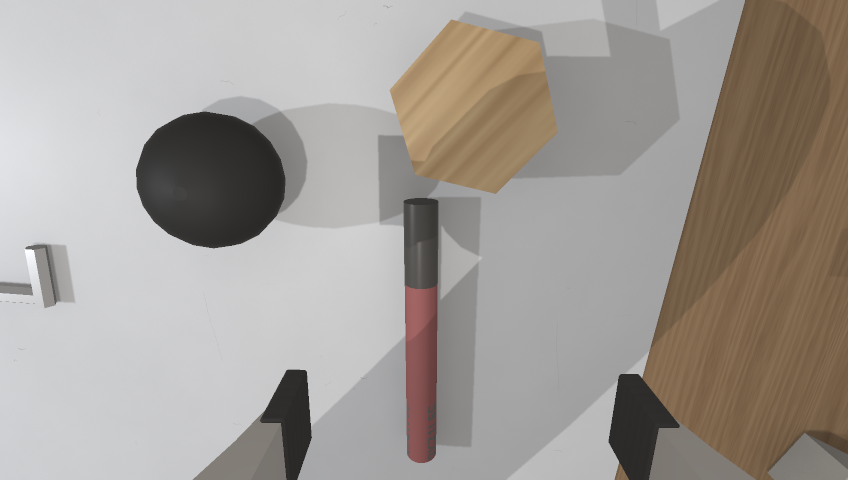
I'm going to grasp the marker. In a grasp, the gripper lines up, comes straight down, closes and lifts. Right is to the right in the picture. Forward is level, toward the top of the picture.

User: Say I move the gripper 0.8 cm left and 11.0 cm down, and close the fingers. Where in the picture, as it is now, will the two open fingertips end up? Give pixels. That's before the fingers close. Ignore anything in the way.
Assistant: (351, 255) and (500, 257)

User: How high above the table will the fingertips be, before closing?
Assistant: 0.9 cm

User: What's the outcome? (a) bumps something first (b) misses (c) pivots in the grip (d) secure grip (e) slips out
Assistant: d
